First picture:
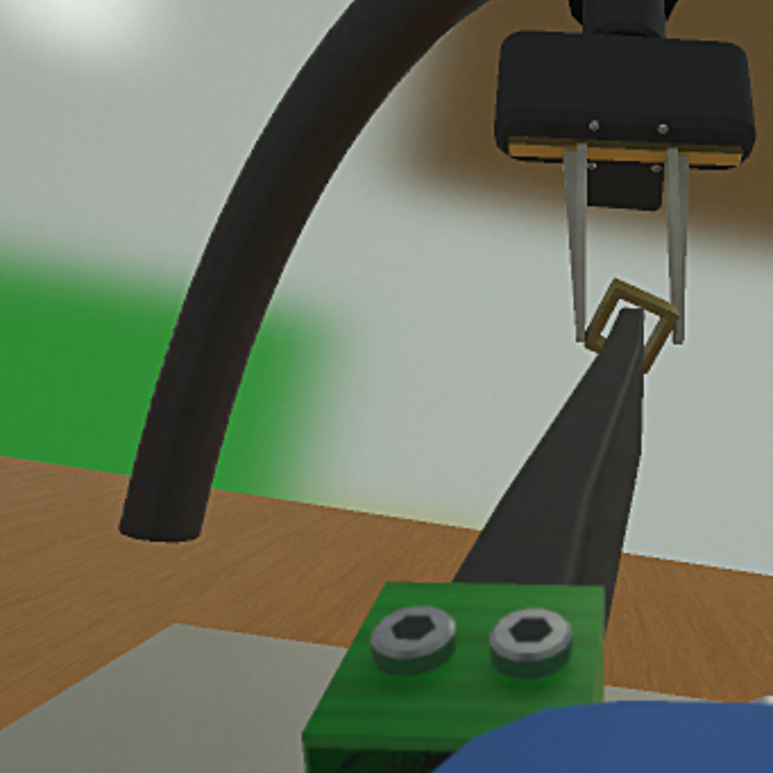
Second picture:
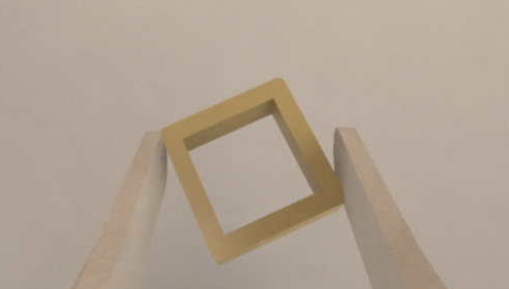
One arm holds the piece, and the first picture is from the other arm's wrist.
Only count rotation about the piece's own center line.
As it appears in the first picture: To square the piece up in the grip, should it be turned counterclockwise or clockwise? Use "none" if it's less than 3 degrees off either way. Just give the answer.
counterclockwise
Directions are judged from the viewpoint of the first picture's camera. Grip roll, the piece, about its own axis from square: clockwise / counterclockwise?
clockwise
